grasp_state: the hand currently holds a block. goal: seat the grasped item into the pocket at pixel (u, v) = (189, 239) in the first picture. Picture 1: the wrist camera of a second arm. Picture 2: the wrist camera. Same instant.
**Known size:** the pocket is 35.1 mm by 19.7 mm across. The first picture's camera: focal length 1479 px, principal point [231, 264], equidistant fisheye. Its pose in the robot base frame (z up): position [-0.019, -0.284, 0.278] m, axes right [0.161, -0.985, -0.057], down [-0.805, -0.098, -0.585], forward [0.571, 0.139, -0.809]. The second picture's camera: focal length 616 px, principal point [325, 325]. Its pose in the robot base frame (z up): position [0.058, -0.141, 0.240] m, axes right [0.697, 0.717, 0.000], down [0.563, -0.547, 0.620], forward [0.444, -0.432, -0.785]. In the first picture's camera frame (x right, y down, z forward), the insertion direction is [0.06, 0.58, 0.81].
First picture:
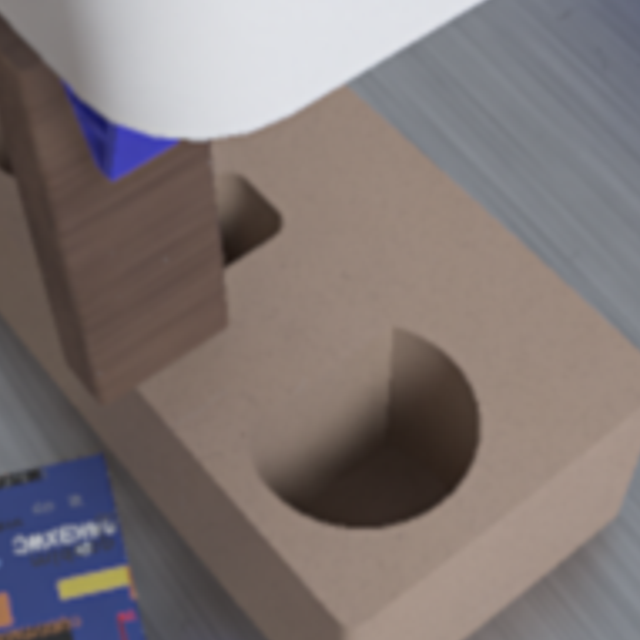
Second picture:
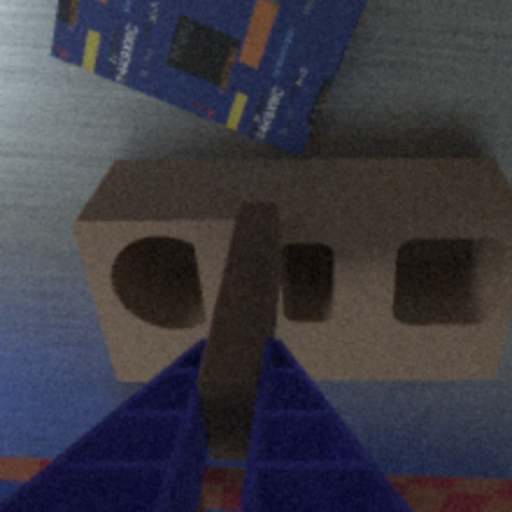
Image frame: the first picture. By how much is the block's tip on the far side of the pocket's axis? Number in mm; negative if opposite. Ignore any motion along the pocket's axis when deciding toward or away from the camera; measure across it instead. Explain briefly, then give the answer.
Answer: The first picture: leading end at [147, 343], pocket at [189, 239]
The second picture: leading end at [261, 239], pocket at [307, 284]
Let g be the gap along the axis, d the offset away from the first picture's camera, and s the offset to the right in the first picture
s ≈ -10.8 mm
In the first picture it looks -17.5 mm out along the axis: 0.6 g + 0.8 d + 0.03 s = -17.5
In the second picture it looks -16.8 mm across the axis (right is positive): 0.91 d - 0.42 s = -16.8
Solving: g = 2.6 mm, d = -23.4 mm
Answer: -23.4

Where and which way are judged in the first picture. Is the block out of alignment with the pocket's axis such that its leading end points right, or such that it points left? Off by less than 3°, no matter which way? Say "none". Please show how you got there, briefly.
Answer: Leading end at [147, 343]
30 mm back along its center line: [129, 244]
If it were straight, that would be at [129, 244]
The difference has a component of 0.0 px left
At about 6.06 px/mm, that's 0.0 / 6.06 = 0.0 mm
Its tail end leans asin(0.0 / 30) = 0° that way
Answer: none

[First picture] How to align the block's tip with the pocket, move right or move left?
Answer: right

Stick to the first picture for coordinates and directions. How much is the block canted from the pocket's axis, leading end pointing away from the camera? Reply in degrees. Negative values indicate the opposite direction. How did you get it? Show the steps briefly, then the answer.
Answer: If it were straight, the block would be seen about 33° from end-on
It's seen about 33° from end-on
Its tail end leans 33 - 33 = 0°
Answer: 0
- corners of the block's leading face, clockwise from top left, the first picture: [65, 360], [189, 282], [229, 325], [103, 406]
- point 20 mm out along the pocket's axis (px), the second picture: [306, 317]
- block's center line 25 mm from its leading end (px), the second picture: [254, 280]
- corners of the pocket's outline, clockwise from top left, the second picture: [278, 243], [334, 243], [334, 321], [283, 322]
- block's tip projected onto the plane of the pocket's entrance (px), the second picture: [261, 236]
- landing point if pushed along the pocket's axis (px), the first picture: [149, 350]

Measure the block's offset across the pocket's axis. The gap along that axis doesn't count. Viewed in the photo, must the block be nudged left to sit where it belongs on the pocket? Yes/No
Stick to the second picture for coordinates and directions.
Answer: No

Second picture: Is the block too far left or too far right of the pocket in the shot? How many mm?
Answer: Left, 18.1 mm
